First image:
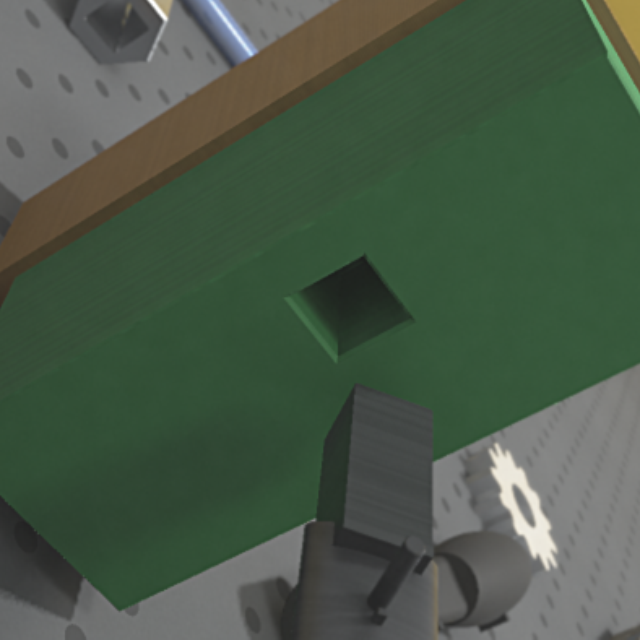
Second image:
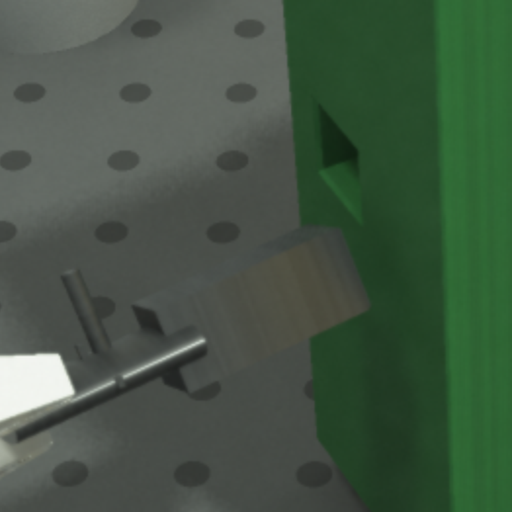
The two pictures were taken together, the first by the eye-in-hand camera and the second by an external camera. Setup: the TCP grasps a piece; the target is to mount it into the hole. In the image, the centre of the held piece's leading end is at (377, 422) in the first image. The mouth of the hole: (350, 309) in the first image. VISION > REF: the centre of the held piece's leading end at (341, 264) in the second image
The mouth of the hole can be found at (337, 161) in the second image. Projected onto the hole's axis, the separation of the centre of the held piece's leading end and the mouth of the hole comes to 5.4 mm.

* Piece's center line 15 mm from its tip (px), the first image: (372, 524)
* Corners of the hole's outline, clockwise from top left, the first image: (289, 298), (363, 257), (410, 320), (337, 359)
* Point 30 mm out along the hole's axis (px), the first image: (346, 497)
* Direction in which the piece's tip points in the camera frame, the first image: [0.09, -0.55, 0.83]
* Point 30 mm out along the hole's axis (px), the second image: (75, 255)
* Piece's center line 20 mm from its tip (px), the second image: (169, 344)
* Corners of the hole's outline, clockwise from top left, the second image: (314, 101), (356, 151), (360, 221), (319, 170)
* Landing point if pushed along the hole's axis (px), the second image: (388, 247)
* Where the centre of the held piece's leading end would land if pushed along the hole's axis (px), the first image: (377, 392)

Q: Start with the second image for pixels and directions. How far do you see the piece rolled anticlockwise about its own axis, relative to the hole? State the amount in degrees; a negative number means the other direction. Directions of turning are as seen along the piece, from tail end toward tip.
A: 34

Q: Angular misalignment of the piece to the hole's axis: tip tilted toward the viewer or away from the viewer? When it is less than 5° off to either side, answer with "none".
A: none

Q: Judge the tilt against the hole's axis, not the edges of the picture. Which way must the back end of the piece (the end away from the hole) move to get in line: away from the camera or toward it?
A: Toward it

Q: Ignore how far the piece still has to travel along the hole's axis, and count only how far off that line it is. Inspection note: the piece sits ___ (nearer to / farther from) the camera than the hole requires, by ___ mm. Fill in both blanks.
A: Nearer to, 5.7 mm

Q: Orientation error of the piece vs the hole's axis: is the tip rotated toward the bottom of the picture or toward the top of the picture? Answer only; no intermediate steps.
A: Up

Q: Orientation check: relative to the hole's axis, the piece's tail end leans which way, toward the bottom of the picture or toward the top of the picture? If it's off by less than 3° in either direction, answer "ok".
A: Down

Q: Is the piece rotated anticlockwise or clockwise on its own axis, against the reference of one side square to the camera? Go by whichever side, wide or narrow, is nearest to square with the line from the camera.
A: Clockwise

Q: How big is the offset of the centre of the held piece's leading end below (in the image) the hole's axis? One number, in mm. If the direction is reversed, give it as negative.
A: 10.3

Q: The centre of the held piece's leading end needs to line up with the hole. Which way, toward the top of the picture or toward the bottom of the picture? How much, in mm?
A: 10.3 mm up
